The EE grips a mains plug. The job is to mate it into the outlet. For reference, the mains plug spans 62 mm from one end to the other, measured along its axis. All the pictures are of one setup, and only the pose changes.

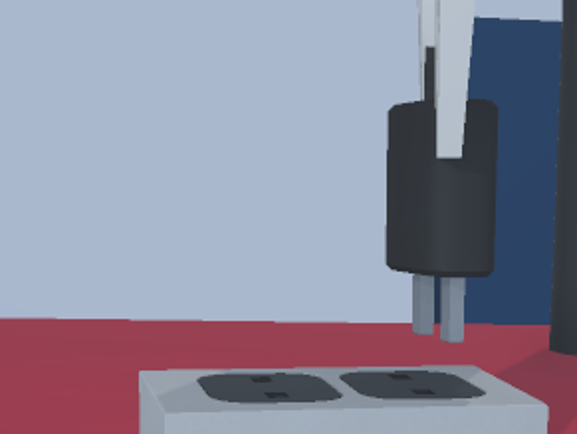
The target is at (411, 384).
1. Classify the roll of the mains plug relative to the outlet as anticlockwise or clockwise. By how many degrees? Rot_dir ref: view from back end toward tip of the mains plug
4.0 deg anticlockwise
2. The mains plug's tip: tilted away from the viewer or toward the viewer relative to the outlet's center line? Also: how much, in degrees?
3.0 deg toward
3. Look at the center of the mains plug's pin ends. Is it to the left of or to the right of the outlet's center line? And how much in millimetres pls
6.4 mm right
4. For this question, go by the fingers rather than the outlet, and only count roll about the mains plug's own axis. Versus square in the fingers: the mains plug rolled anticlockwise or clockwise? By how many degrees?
16.1 deg anticlockwise

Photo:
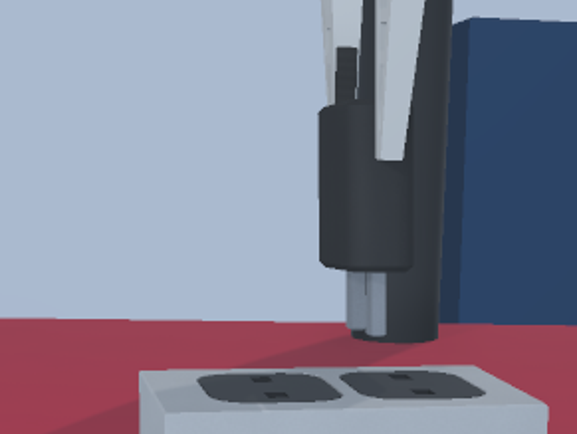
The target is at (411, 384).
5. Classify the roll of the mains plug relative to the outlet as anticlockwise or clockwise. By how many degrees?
0.5 deg anticlockwise
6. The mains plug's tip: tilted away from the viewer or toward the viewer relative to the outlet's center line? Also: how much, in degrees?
3.2 deg toward
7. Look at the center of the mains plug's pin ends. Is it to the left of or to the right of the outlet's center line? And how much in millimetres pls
12.7 mm left
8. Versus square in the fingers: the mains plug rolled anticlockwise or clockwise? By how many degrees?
0.0 deg

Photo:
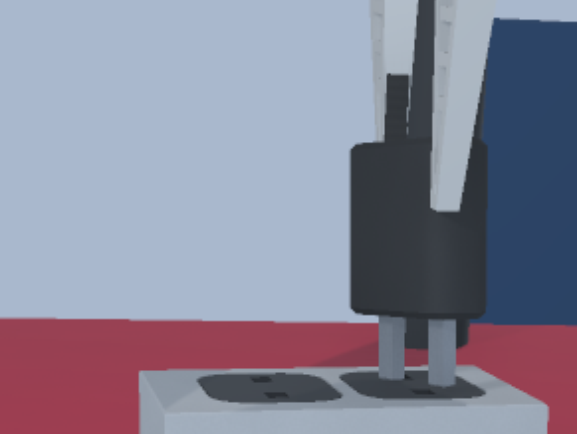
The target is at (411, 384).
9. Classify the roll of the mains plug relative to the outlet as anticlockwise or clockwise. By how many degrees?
20.1 deg anticlockwise
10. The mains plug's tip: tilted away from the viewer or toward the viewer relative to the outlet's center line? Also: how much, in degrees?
4.7 deg toward
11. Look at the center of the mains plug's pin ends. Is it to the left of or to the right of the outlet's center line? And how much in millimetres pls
1.3 mm right
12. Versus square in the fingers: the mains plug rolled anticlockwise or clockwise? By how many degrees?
20.1 deg anticlockwise

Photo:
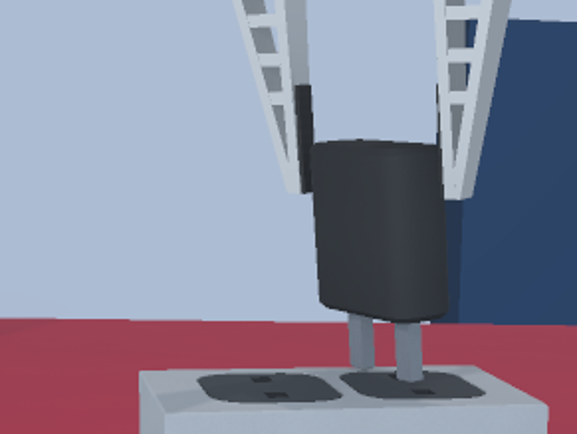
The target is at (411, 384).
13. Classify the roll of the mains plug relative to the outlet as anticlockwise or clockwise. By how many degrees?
20.8 deg anticlockwise
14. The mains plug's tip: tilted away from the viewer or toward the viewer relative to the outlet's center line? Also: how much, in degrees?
3.6 deg away
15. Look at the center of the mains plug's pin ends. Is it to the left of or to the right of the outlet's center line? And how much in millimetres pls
6.8 mm left
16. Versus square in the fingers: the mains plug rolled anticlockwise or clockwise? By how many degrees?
19.8 deg clockwise

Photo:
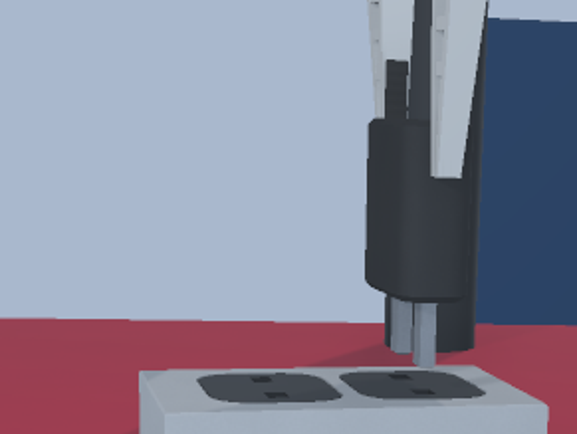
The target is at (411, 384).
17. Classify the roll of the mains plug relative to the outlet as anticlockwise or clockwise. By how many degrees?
0.0 deg
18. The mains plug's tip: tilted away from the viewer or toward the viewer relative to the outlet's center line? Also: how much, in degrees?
0.0 deg
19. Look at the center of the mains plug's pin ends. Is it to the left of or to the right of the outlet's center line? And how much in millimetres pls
0.0 mm
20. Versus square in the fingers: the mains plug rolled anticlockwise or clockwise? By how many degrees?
0.0 deg

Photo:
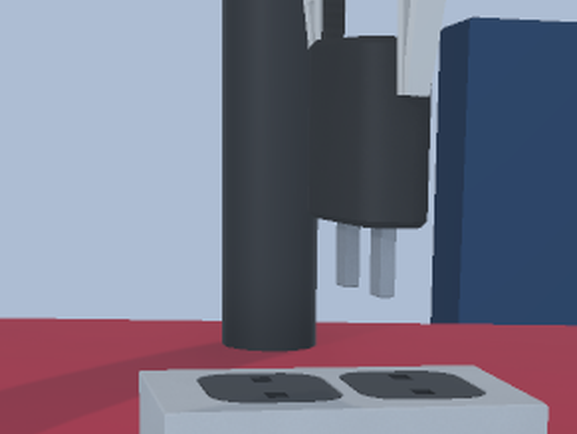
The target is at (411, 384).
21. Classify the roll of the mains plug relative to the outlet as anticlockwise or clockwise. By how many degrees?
9.5 deg anticlockwise
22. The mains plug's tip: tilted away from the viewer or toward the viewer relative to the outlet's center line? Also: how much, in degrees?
0.0 deg
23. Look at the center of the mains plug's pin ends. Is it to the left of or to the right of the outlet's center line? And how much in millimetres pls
12.8 mm left
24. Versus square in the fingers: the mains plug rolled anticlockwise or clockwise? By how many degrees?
0.9 deg clockwise

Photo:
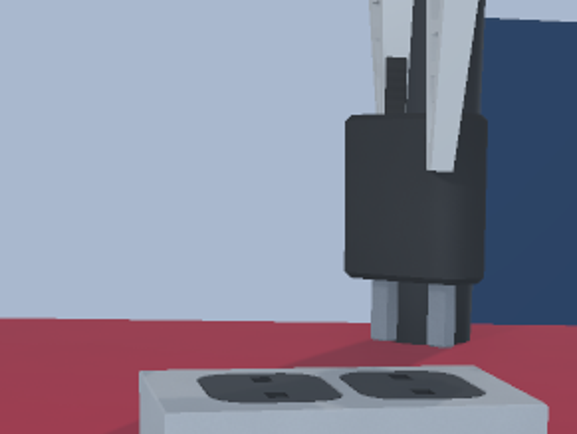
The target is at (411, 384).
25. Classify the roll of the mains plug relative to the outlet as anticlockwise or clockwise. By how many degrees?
29.7 deg anticlockwise
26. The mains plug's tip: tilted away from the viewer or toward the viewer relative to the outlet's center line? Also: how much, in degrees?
2.8 deg toward
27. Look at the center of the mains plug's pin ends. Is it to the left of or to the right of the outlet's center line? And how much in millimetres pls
0.2 mm left
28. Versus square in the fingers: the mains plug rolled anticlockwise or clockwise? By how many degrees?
29.7 deg anticlockwise

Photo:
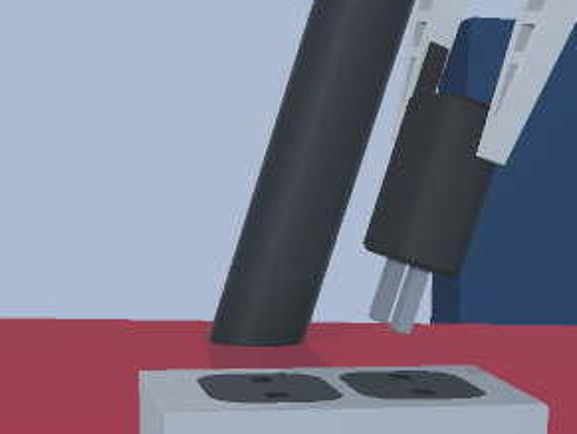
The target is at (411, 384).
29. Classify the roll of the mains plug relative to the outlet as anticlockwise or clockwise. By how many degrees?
0.3 deg anticlockwise
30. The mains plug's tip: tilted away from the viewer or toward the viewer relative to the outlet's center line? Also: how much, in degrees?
5.0 deg toward
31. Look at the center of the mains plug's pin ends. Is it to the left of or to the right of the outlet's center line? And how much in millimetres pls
6.6 mm left
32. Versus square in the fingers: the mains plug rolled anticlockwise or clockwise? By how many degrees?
9.9 deg clockwise
